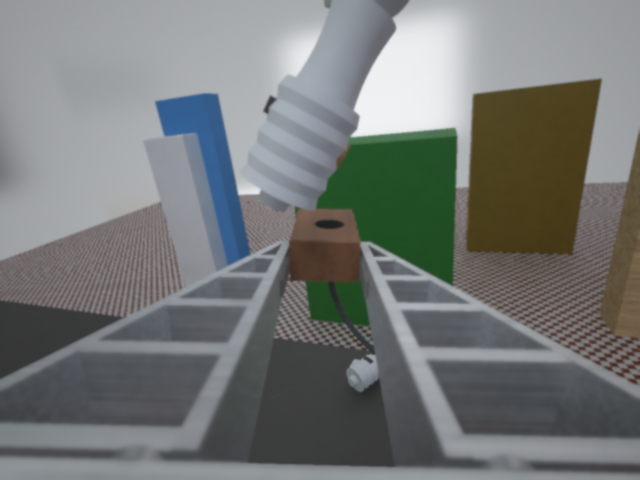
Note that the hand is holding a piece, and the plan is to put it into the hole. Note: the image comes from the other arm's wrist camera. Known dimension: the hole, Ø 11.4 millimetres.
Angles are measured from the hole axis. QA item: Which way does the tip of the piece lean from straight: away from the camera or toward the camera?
The tip leans 3.1° toward the camera.
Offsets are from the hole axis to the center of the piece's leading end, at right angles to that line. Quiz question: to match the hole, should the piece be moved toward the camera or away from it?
Away from it
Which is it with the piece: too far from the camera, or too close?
Too close to the camera, 25.6 mm.
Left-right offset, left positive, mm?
20.4 mm
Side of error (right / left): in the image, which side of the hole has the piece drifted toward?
Left
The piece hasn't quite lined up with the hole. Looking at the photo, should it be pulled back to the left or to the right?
It should be pulled back to the right.
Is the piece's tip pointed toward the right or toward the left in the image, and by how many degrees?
Toward the left, 27.3°
